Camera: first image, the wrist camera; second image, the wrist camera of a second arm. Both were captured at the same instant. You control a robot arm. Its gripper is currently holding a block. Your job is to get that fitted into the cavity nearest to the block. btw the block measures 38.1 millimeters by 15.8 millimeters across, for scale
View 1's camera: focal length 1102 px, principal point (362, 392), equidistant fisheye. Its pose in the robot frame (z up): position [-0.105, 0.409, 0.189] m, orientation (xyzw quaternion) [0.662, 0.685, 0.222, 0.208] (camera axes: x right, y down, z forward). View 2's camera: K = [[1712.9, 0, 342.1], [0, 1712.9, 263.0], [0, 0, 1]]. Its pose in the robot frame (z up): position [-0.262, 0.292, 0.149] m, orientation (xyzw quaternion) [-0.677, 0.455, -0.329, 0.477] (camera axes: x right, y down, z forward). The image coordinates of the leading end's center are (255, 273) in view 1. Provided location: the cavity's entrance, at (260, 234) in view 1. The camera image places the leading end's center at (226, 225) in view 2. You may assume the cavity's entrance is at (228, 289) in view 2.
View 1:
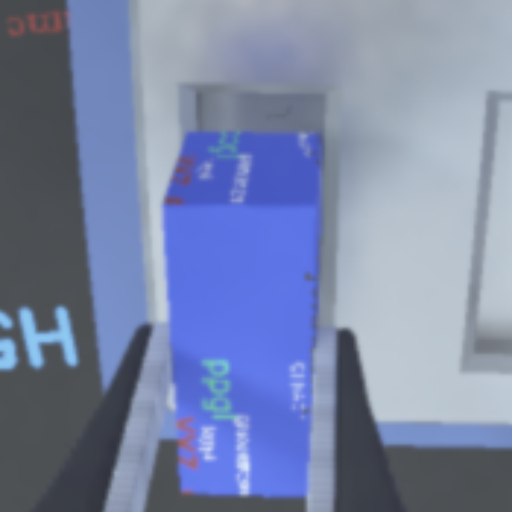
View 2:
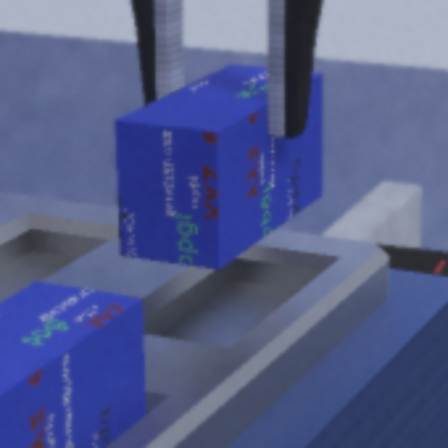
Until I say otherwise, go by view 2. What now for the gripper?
It's lined up and straight, so guide it straight in.
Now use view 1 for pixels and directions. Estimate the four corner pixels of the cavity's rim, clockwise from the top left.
(193, 97), (325, 99), (320, 357), (204, 354)
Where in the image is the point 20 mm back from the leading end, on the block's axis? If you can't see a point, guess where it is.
(243, 362)
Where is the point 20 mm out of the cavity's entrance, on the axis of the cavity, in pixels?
(248, 313)
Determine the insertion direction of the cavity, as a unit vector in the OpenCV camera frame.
[-0.01, -0.58, 0.81]
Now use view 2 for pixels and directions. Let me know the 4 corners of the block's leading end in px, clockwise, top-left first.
(119, 256), (232, 185), (322, 197), (219, 270)
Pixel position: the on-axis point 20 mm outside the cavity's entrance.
(226, 164)
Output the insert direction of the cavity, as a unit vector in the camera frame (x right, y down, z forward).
[-0.01, 0.94, 0.33]
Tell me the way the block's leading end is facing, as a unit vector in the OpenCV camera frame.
[-0.01, 0.94, 0.33]
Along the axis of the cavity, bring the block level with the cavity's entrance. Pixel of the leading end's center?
(227, 289)
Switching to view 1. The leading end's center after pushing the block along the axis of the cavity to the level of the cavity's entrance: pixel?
(261, 235)
